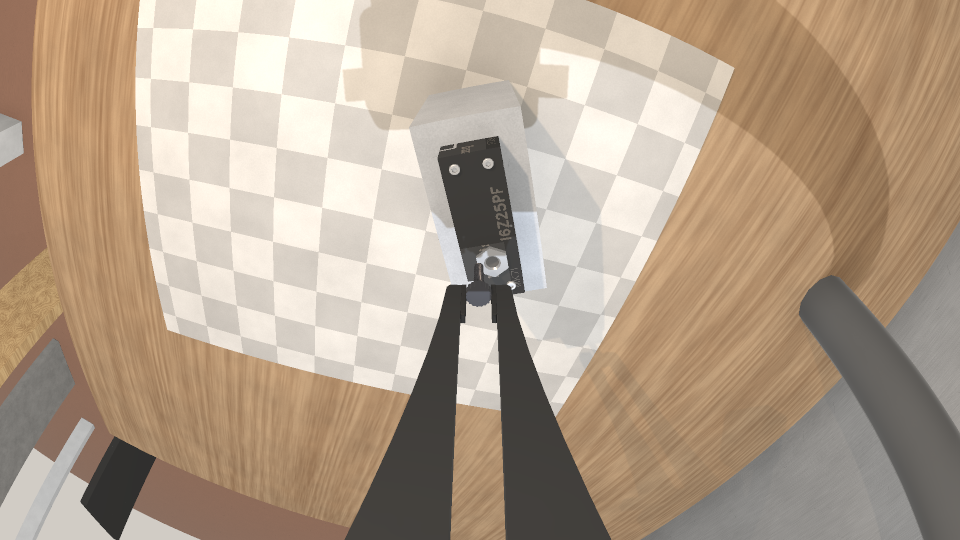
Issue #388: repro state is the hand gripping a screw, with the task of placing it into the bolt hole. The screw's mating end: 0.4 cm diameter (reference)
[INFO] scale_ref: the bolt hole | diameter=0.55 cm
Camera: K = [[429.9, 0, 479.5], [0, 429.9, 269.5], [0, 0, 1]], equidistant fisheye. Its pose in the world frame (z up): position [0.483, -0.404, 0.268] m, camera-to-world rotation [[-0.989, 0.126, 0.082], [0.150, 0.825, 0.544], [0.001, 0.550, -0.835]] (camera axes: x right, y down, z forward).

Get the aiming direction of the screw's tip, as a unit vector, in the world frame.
[0.00, -0.01, -1.00]

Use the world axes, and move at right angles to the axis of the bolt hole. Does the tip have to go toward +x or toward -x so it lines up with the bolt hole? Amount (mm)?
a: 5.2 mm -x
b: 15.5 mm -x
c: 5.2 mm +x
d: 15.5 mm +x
a

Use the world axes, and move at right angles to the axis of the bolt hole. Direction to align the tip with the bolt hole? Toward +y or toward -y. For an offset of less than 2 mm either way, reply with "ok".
+y

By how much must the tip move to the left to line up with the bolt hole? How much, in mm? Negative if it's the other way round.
-5.6

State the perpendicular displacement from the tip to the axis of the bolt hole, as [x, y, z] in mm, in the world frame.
[-5.2, 3.6, 0.0]

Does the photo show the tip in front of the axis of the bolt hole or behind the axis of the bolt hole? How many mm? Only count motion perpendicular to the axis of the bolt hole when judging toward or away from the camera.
In front, 2.9 mm

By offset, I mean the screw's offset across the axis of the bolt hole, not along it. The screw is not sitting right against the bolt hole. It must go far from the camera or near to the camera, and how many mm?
Far from the camera, by 2.9 mm.

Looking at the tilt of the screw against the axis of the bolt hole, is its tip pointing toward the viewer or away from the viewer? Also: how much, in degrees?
Toward, 1°

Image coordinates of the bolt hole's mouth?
(492, 263)

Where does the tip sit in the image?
(478, 266)

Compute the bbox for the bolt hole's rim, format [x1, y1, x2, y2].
[485, 257, 499, 268]

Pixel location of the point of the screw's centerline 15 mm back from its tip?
(478, 288)

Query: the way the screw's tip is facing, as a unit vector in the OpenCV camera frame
[0.00, -0.56, 0.83]

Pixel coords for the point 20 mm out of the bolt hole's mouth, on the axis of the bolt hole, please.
(493, 291)

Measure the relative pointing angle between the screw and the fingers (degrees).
0°

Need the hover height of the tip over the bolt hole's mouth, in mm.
6.9 mm

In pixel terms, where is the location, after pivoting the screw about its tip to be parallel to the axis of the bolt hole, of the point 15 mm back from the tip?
(478, 288)

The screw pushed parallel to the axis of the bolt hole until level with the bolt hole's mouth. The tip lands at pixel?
(478, 257)
